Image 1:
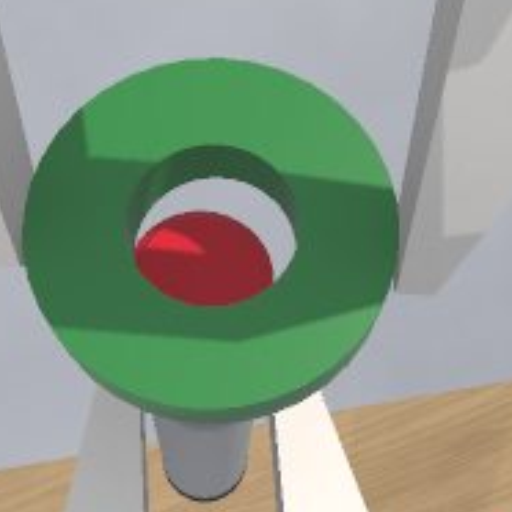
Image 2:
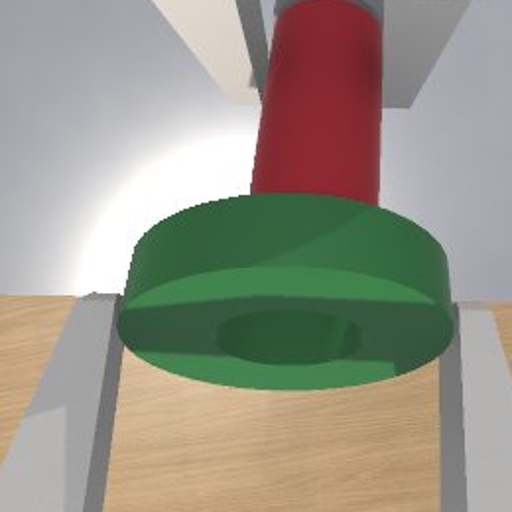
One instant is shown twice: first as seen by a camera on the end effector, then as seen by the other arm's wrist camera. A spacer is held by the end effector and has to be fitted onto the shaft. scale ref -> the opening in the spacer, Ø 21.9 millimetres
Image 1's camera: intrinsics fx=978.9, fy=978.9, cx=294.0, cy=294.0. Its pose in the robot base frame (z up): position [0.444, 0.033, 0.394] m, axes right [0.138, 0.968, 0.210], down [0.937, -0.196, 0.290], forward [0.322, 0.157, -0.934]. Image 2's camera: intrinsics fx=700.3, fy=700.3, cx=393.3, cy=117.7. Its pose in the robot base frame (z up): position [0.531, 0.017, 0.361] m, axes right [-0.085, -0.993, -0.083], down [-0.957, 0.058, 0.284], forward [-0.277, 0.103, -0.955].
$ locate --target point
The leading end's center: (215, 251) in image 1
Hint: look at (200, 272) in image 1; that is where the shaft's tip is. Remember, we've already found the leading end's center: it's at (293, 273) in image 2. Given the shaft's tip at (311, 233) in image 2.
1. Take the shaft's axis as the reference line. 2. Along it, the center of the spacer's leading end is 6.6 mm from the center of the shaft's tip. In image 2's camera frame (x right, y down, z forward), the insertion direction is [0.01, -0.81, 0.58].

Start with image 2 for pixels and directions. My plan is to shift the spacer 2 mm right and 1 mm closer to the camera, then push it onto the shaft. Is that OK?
Not yet. Swing the spacer's tail end 2° left and 3° farther from the camera, pivoting on its leading end. Then make that move, and slide it straight on.
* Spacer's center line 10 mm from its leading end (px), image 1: (212, 224)
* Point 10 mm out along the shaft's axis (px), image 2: (306, 294)
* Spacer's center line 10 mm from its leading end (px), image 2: (290, 338)
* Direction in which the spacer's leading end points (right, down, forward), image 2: [-0.03, -0.79, 0.61]
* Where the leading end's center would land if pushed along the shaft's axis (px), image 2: (297, 234)
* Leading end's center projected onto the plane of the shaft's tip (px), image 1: (215, 269)
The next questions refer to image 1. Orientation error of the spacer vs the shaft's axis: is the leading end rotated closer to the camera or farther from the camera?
Farther
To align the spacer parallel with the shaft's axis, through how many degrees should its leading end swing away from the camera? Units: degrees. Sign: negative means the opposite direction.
-3
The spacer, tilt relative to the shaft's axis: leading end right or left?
Right
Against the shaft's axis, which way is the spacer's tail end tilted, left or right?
Left
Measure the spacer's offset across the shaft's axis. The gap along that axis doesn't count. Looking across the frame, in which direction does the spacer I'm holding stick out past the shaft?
To the right.
